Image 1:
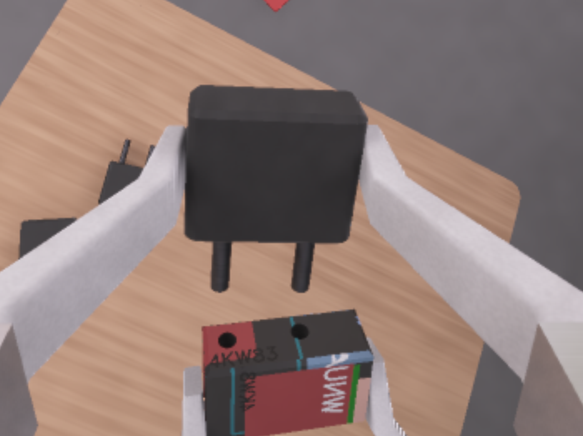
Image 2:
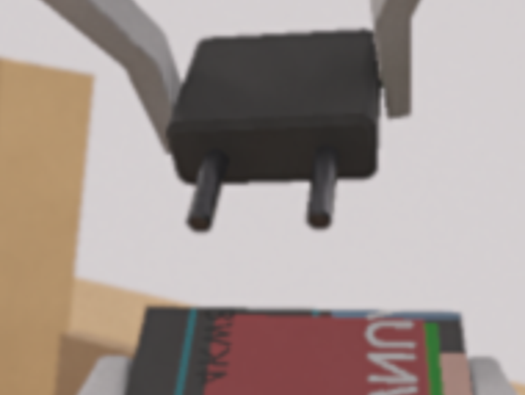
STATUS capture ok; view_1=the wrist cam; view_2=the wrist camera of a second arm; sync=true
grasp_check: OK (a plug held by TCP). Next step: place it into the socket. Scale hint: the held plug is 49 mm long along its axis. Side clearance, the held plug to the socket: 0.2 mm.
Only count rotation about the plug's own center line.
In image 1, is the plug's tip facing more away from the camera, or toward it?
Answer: Away

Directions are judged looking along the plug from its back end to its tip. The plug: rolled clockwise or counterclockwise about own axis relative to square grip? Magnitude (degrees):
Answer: Counterclockwise, 4°

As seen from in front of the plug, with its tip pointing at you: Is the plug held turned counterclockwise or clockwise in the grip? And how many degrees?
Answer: Clockwise, 4°

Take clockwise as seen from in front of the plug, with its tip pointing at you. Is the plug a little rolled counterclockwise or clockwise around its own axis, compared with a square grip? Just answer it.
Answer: Clockwise
